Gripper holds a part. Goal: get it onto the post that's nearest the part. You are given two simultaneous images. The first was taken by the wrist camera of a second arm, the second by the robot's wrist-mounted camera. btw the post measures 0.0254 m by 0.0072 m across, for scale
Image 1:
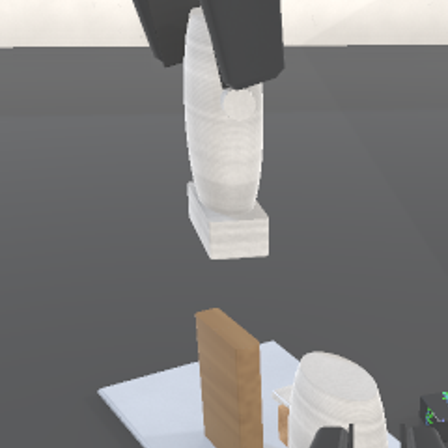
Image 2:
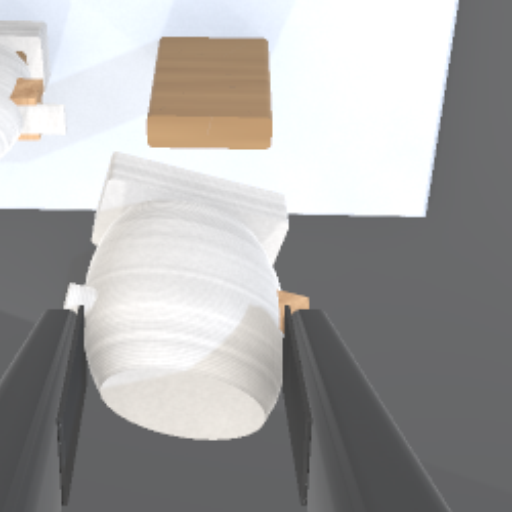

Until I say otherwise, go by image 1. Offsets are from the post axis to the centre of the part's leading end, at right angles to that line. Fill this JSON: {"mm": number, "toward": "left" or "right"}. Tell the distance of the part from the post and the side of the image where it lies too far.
{"mm": 1.5, "toward": "right"}

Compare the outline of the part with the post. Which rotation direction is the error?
Clockwise

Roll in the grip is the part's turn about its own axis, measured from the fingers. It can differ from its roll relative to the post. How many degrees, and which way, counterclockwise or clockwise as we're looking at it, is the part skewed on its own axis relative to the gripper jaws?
16 degrees clockwise

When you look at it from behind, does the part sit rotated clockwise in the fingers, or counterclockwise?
clockwise

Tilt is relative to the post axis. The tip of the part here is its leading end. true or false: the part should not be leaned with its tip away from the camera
false

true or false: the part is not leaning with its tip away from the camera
true

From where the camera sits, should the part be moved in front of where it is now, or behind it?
behind

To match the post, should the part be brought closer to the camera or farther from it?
Farther
